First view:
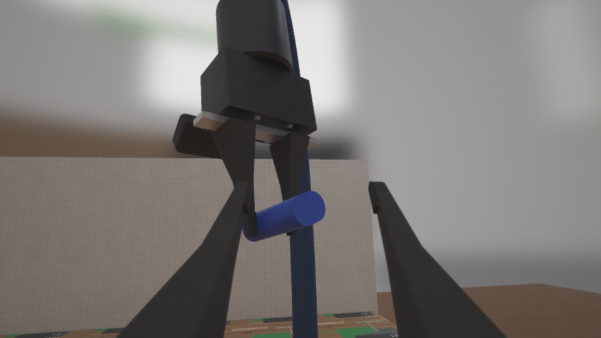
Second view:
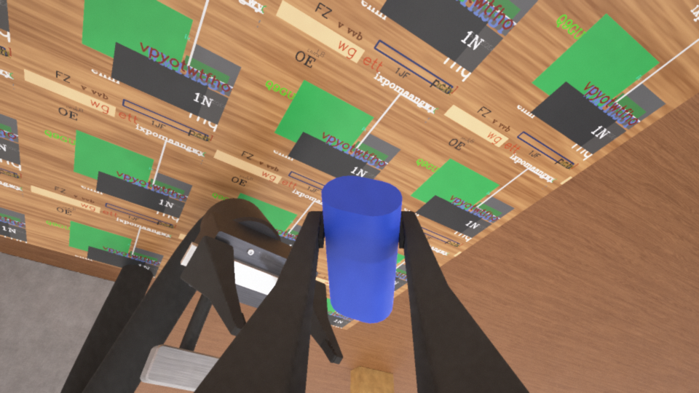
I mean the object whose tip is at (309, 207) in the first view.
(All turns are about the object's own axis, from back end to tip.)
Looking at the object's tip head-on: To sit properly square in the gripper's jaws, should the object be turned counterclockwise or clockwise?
Clockwise
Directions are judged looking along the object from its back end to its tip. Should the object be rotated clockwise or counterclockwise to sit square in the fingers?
Counterclockwise
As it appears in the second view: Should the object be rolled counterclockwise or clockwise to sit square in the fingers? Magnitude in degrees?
Counterclockwise, 20°
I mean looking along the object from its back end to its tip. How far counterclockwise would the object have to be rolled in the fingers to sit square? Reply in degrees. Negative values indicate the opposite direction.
20
